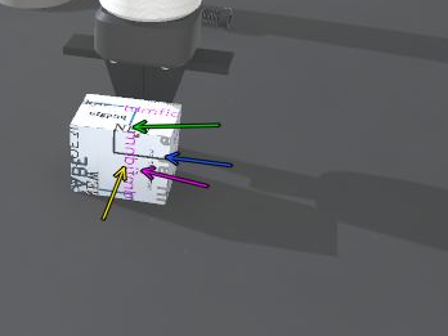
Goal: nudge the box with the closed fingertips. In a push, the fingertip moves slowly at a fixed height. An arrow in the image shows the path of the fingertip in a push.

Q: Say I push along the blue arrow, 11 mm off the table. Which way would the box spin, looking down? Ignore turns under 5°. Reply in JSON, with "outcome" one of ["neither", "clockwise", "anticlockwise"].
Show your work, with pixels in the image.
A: The push goes from (231, 165) to (167, 157).
In the image, it goes mostly left.
The center of mass is at (125, 148). Projected to the push's height, it's at (125, 166).
The push's line passes above the center of mass.
Pushing left, above the center of mass, turns it counterclockwise.
Answer: {"outcome": "anticlockwise"}
